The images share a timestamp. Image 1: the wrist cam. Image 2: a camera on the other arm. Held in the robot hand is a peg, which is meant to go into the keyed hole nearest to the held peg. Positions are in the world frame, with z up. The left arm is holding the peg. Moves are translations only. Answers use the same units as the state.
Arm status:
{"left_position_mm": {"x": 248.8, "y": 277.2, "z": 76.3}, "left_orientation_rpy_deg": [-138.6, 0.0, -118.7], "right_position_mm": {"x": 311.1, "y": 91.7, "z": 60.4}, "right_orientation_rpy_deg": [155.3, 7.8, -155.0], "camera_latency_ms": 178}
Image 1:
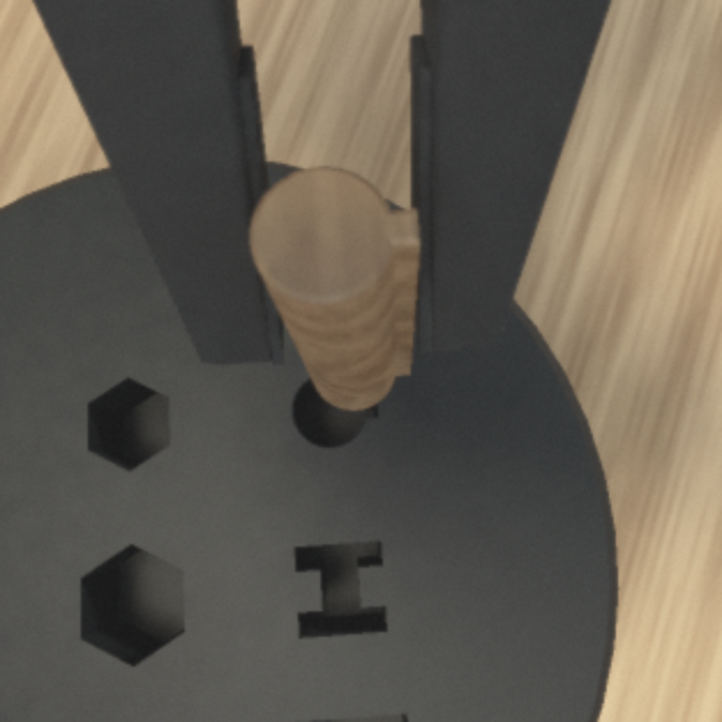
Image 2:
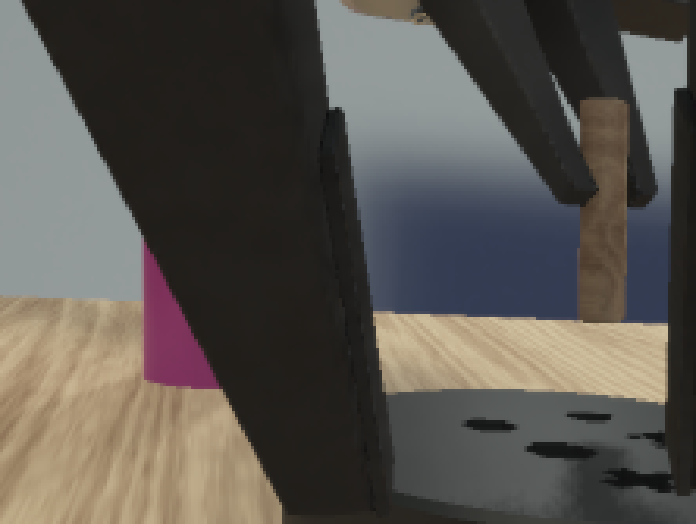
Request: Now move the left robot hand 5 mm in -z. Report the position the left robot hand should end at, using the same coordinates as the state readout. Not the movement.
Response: {"x": 248.8, "y": 277.2, "z": 71.3}
